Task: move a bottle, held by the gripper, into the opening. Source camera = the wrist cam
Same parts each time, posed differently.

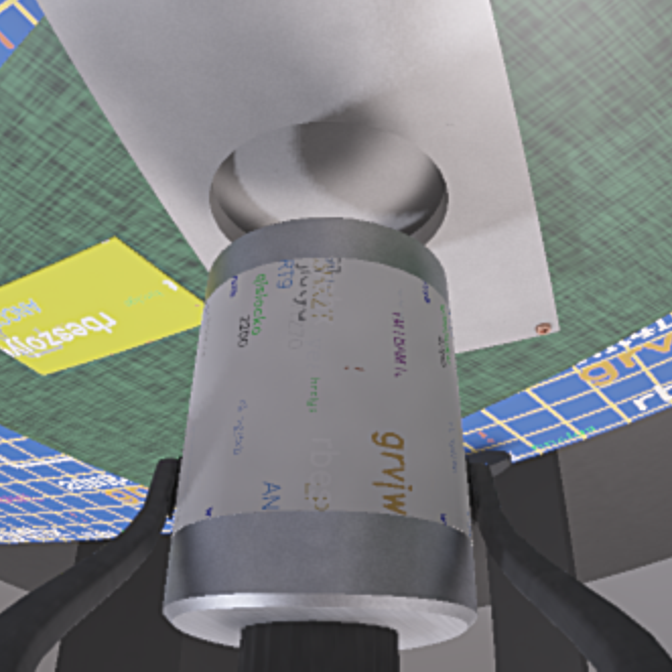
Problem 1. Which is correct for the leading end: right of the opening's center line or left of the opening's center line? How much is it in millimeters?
0.0 mm
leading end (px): [327, 286]

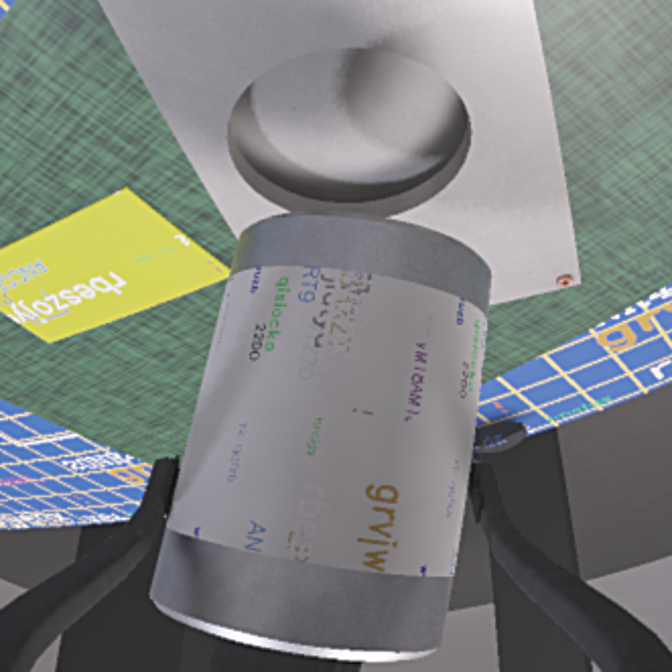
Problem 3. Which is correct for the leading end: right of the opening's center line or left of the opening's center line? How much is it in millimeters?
right, 3.4 mm
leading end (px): [364, 258]

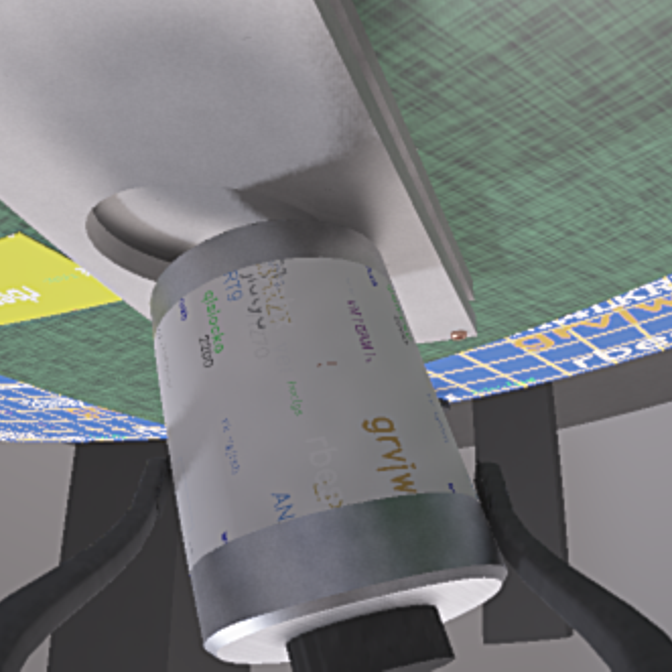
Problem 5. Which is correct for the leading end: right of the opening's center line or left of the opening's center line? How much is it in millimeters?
right, 15.7 mm
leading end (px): [268, 291]

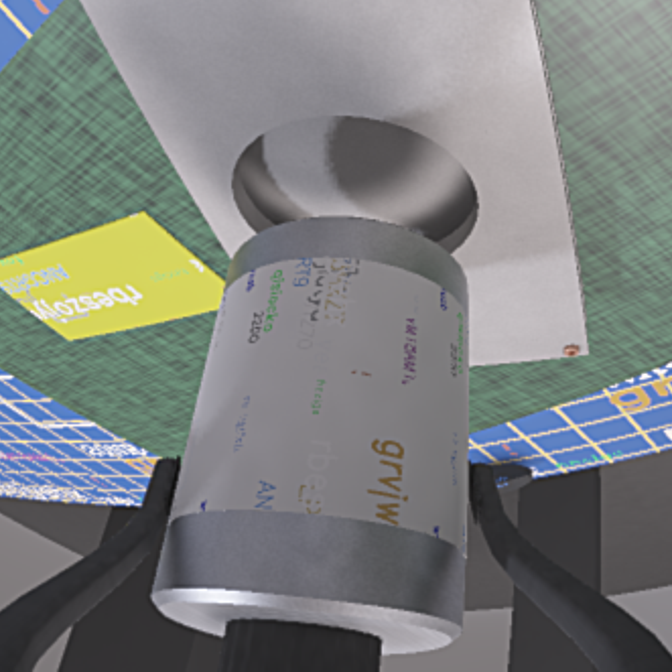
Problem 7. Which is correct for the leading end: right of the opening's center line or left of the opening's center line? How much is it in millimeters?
right, 2.2 mm
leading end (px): [348, 284]

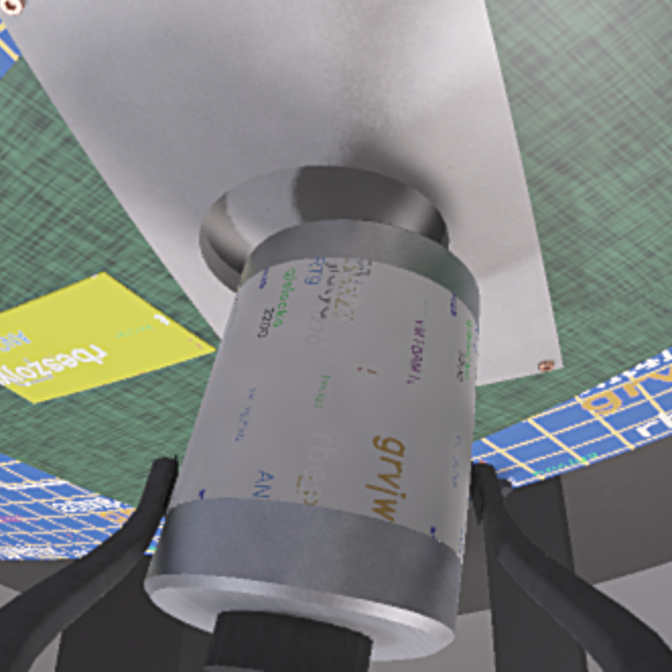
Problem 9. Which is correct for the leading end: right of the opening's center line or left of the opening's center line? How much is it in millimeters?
right, 9.8 mm
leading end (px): [361, 291]

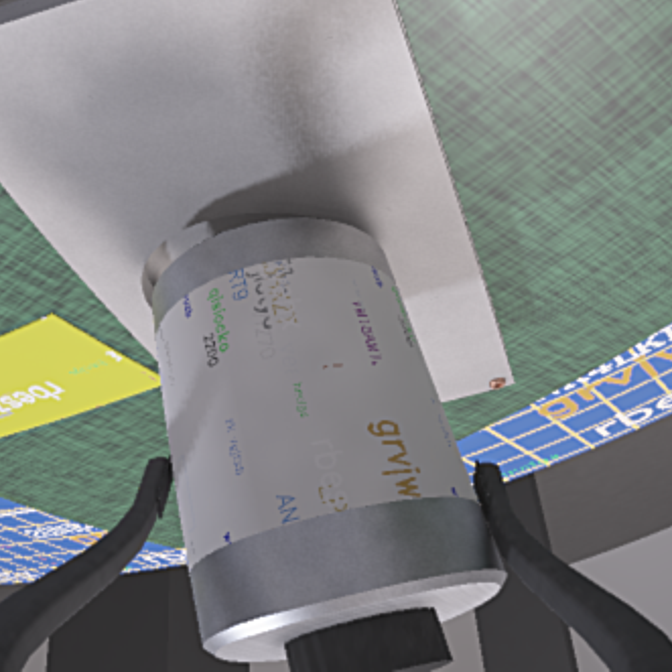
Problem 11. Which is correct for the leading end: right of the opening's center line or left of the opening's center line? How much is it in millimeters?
right, 1.2 mm
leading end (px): [270, 288]

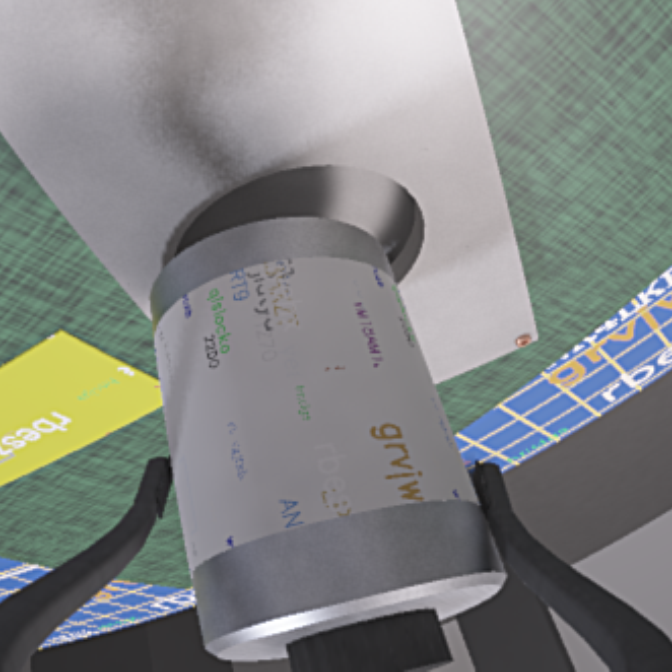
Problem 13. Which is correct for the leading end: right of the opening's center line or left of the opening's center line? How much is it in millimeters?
left, 10.0 mm
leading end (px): [269, 285]
